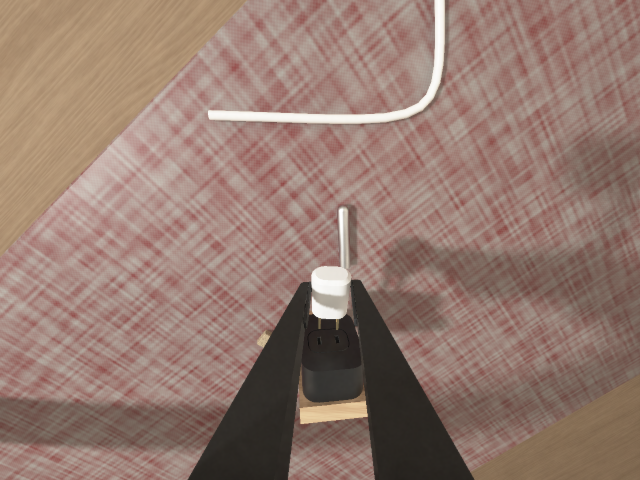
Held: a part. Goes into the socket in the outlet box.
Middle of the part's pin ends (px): (328, 326)
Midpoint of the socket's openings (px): (328, 339)
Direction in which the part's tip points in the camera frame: [-0.02, 0.78, 0.62]
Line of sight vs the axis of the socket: 49°
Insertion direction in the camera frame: [0.01, 0.94, 0.34]
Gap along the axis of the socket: 3.8 mm
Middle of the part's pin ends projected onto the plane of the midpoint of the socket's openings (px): (328, 330)
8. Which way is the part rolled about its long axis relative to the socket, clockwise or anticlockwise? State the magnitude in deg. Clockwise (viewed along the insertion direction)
9° clockwise
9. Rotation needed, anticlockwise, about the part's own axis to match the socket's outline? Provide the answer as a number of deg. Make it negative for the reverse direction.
9
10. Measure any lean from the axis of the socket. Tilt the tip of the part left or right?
Right
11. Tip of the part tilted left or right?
Left
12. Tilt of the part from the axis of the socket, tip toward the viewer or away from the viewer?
Away
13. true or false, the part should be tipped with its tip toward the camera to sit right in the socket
true
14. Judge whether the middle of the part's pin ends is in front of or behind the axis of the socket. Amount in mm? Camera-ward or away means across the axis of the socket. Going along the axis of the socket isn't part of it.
10.1 mm behind
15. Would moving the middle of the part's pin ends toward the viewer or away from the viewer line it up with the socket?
Toward
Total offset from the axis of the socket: 10.1 mm
